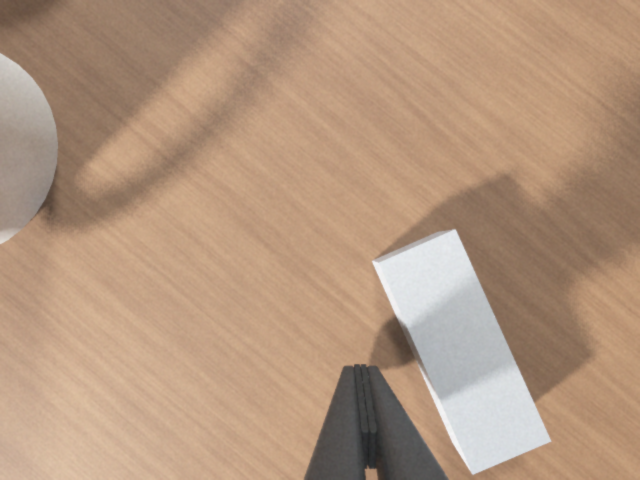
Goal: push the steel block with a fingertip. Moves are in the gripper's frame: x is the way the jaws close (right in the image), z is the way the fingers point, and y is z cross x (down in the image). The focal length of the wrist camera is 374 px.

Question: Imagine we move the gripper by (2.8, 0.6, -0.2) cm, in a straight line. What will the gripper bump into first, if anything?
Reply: The steel block

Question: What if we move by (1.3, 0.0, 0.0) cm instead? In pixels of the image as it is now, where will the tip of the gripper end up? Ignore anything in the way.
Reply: (397, 379)

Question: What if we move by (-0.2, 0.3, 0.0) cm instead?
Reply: (353, 387)

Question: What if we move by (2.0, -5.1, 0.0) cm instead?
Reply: (429, 234)

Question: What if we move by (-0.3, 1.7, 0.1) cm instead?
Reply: (350, 421)
